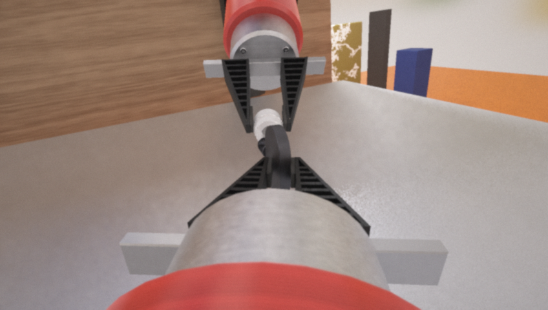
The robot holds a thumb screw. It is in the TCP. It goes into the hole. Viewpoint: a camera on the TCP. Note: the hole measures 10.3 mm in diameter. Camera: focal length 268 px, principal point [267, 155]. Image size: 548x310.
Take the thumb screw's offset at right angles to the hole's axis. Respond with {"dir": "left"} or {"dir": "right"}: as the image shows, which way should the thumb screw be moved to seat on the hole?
{"dir": "right"}
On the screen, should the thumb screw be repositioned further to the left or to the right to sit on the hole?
It should be repositioned further to the right.
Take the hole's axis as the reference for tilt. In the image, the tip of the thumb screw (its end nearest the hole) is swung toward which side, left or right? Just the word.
left
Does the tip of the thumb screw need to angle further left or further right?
Further right
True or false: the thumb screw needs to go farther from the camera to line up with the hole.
False
